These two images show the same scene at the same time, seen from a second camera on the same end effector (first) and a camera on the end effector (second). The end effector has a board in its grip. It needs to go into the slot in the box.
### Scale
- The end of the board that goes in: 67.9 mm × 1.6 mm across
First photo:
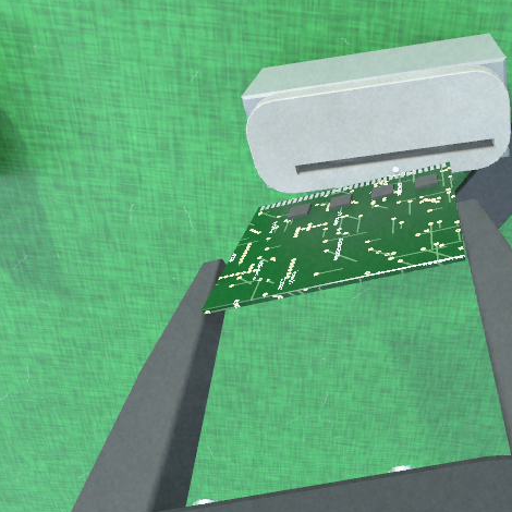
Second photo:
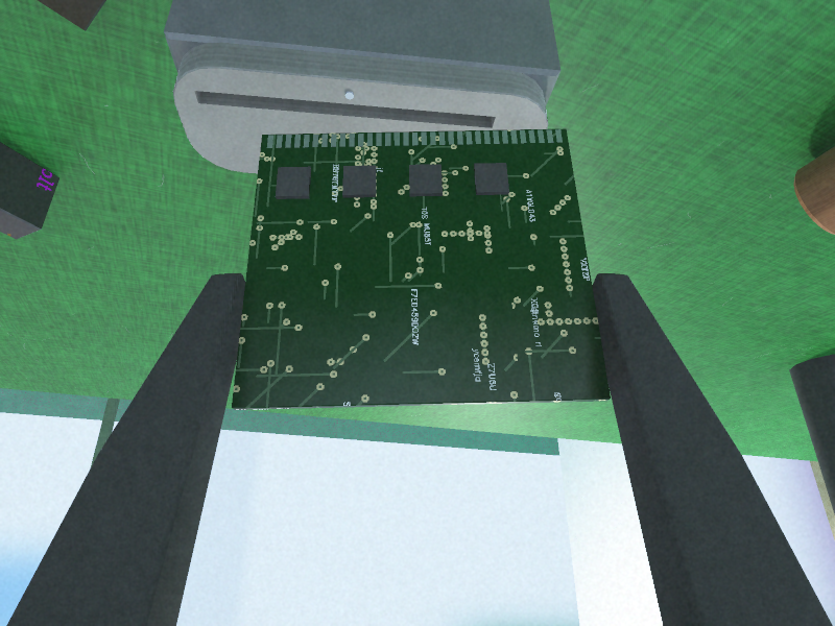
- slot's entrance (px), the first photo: [393, 157]
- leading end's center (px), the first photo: [352, 186]
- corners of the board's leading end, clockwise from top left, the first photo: [262, 206], [445, 162], [446, 166], [264, 210]
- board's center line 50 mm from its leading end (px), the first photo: [334, 261]
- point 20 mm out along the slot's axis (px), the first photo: [393, 181]
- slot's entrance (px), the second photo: [349, 110]
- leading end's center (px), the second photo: [414, 133]
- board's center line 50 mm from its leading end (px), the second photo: [420, 343]
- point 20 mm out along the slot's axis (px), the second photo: [345, 176]
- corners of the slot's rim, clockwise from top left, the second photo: [194, 90], [495, 116], [492, 128], [198, 103]
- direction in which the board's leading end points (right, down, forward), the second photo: [-0.02, -0.92, 0.39]
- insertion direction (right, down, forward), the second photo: [-0.01, -0.90, 0.44]
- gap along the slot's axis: 10.0 mm
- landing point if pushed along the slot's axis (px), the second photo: [414, 100]
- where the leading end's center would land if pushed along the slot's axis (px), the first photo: [353, 174]

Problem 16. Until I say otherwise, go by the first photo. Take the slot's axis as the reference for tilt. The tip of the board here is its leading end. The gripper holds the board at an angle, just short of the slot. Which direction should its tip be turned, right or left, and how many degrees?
Left, 2 degrees

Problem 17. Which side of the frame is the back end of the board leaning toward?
Left

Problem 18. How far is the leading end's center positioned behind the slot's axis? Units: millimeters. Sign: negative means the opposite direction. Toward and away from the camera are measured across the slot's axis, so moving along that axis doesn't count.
7.8

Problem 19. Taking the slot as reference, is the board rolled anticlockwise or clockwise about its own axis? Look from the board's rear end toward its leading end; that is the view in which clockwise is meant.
anticlockwise

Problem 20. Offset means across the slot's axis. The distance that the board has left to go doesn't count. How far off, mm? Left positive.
13.6 mm

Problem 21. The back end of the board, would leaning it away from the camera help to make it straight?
Yes

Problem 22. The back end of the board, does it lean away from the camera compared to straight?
No
